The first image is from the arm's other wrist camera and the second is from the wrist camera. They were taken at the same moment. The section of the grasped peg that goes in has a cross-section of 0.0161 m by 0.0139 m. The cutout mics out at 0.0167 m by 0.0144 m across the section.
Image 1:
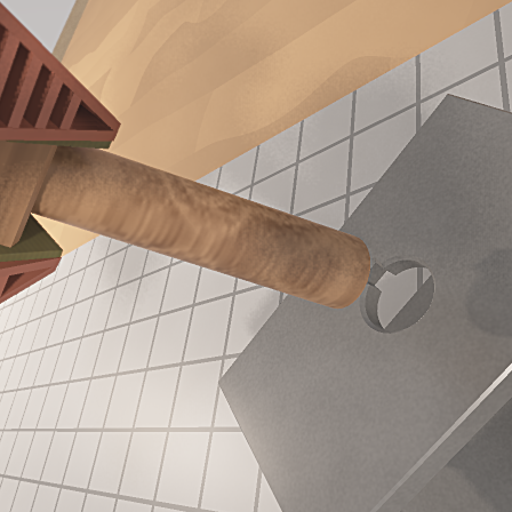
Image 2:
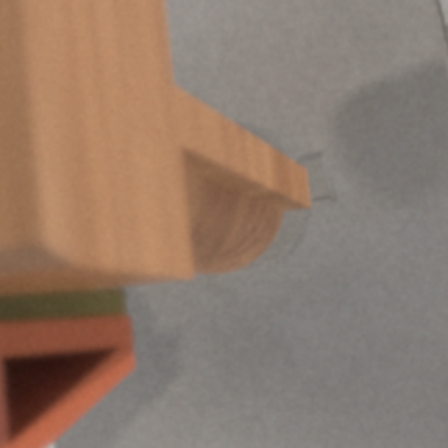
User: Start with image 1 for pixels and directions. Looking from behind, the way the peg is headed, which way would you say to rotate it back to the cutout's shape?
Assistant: Counterclockwise.

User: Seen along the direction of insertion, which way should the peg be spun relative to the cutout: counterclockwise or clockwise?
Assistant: It should be spun counterclockwise.

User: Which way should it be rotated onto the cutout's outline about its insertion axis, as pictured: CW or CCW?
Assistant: CCW

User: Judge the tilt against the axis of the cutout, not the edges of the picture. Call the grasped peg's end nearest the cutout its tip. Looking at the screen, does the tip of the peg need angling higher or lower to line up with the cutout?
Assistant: Lower

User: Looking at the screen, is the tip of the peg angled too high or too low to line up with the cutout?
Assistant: Too high

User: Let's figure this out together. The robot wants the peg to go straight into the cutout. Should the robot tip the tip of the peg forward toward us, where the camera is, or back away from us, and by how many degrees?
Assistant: Back away from us, 2 degrees.

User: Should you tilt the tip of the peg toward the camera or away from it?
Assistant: away

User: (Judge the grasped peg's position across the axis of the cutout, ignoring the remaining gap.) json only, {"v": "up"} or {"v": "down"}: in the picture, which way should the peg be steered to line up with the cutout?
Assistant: {"v": "up"}
